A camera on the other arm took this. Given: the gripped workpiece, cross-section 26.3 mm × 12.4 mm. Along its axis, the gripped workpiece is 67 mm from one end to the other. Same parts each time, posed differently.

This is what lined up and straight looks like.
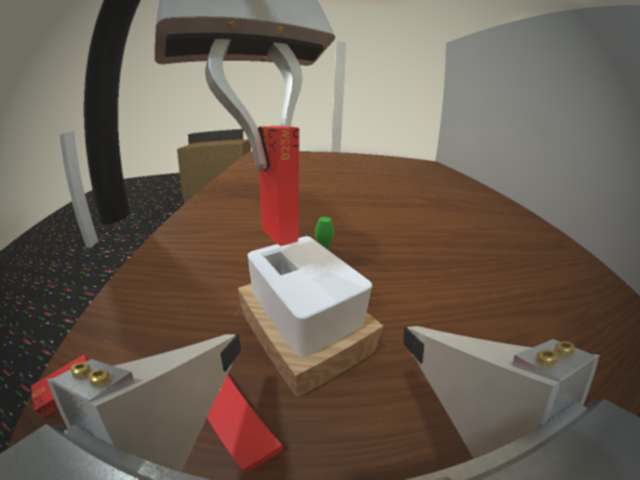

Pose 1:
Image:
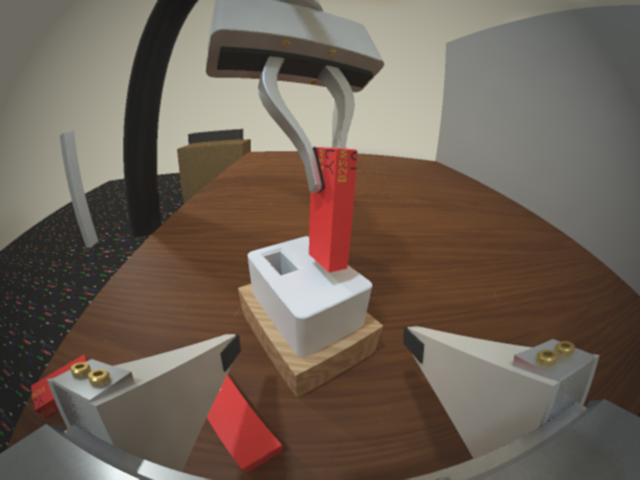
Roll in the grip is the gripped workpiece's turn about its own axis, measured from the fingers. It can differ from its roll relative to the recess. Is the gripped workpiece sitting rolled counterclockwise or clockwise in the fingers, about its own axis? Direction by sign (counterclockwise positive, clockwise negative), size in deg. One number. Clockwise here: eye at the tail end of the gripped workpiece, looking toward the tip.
0
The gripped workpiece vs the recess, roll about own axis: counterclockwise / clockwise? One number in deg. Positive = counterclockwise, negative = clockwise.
-7
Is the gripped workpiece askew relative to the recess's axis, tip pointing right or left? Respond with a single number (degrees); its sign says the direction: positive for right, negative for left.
-1
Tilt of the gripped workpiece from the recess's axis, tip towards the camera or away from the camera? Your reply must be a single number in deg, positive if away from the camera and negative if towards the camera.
-7
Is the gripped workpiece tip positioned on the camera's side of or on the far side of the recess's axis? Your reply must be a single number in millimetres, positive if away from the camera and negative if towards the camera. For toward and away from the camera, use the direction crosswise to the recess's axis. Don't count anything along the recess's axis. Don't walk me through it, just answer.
-14.0
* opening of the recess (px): (280, 260)
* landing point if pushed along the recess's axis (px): (326, 272)
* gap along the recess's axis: 8.1 mm
